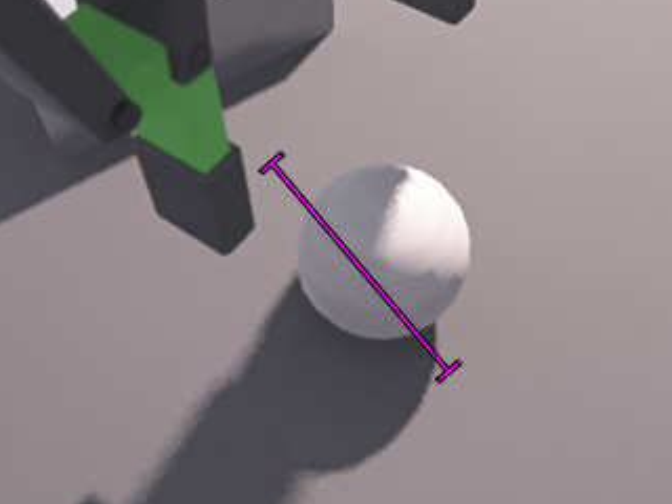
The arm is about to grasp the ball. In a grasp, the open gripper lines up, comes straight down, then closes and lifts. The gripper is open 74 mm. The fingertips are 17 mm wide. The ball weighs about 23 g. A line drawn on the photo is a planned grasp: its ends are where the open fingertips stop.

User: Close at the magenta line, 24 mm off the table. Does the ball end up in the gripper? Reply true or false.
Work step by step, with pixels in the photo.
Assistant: Open fingertips: (271, 163) and (448, 371)
Way in: clear.
The fingers overlap it by 18 mm from their tips.
Width at the pads: 40 mm
Once gripped, the pads press on it about 10° from head-on.
Weight: about 23 g
Center of mass: (382, 251), 8 mm horizontally from the middle of where it's gripped
The pads can hold that.
Answer: true
